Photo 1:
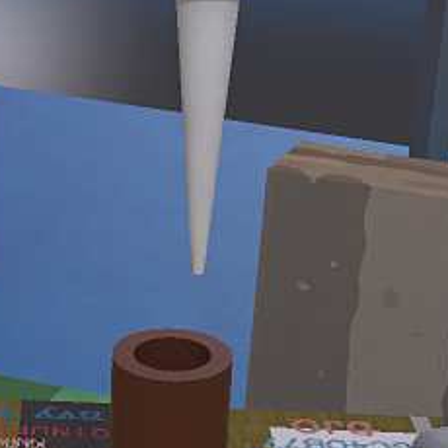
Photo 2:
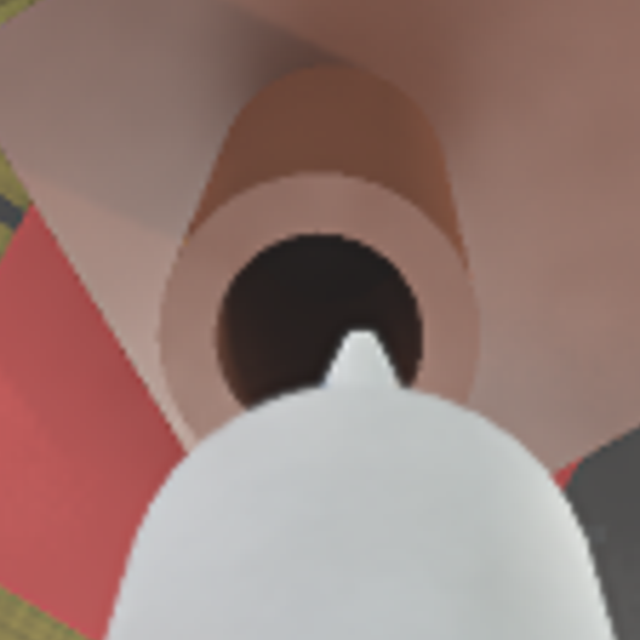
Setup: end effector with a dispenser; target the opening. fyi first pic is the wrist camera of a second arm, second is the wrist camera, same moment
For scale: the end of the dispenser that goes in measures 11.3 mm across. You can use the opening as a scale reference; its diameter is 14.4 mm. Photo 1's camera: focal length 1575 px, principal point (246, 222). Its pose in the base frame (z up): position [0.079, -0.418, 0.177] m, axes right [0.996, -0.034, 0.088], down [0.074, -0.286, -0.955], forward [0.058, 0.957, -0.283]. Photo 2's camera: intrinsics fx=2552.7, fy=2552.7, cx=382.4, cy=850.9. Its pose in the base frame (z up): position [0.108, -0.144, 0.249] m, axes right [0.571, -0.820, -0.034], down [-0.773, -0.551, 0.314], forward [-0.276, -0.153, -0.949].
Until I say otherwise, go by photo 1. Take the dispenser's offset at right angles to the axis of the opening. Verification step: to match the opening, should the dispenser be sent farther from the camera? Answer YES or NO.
YES
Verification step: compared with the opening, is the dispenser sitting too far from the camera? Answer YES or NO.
NO
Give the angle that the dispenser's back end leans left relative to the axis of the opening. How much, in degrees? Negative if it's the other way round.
+0.5
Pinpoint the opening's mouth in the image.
(172, 354)
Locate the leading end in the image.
(197, 271)
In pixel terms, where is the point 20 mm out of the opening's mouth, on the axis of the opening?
(176, 253)
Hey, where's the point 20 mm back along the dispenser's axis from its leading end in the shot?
(201, 166)
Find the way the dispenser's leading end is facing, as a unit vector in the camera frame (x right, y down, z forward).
[-0.04, 0.93, 0.36]
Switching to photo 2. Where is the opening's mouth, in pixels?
(319, 339)
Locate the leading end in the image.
(361, 348)
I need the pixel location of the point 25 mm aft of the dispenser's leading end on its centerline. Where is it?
(360, 447)
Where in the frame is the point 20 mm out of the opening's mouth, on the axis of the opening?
(314, 402)
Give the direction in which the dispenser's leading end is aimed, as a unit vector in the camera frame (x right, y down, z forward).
[-0.01, -0.39, 0.92]
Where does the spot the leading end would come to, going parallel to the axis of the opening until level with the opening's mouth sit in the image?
(361, 298)
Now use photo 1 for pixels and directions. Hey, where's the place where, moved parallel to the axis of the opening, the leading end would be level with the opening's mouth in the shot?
(193, 356)
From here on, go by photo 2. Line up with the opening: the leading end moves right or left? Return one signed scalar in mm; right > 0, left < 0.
-2.9
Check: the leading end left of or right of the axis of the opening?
Right
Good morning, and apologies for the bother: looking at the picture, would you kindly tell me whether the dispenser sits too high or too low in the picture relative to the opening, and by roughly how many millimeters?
Too high, by 2.7 mm
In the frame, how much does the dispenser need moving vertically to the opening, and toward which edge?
2.7 mm, toward the bottom edge
